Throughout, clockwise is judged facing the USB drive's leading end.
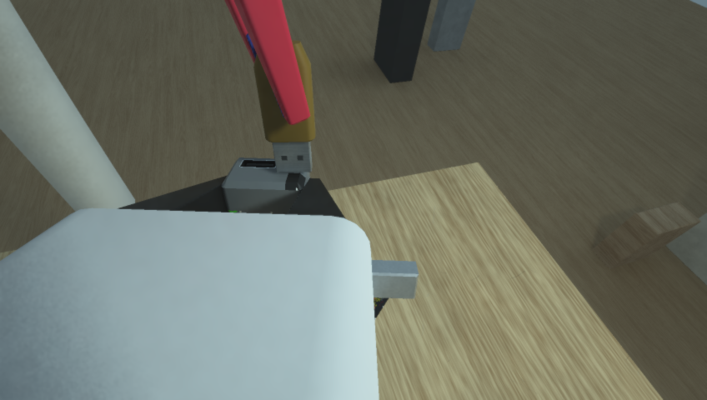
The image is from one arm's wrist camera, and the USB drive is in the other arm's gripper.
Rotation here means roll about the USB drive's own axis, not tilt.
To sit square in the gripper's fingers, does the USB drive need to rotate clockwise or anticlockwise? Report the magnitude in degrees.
Clockwise, 23 degrees
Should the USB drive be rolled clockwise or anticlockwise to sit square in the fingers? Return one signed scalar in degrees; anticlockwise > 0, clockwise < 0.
-23
